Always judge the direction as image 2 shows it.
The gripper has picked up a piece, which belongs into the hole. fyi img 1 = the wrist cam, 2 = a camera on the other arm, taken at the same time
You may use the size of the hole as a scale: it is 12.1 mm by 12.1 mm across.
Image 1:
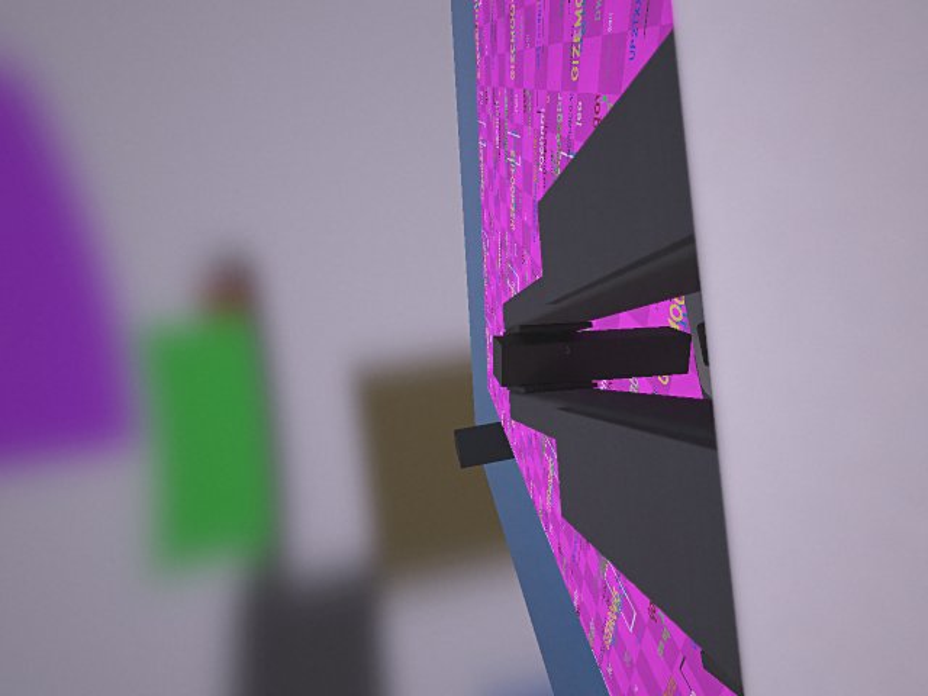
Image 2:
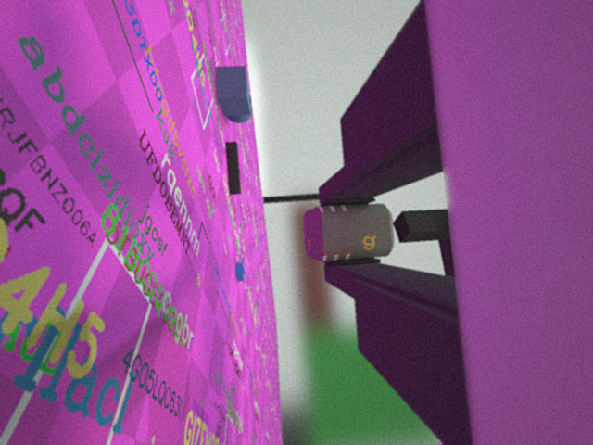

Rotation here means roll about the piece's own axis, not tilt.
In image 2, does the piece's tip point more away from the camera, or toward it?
Toward

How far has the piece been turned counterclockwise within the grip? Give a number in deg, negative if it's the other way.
18
